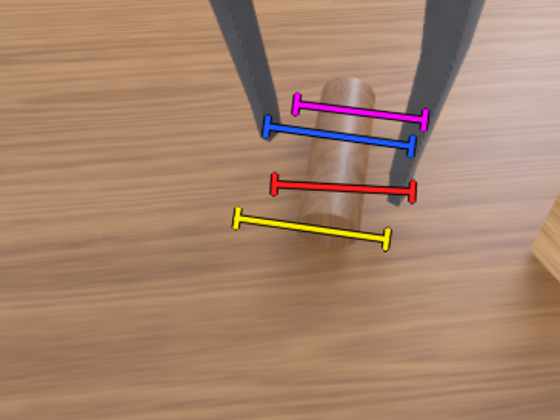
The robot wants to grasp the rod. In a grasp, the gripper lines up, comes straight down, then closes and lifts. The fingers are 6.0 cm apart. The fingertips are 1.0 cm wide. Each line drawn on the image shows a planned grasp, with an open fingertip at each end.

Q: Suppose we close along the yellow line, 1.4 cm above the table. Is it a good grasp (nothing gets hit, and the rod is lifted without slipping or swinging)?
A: Yes
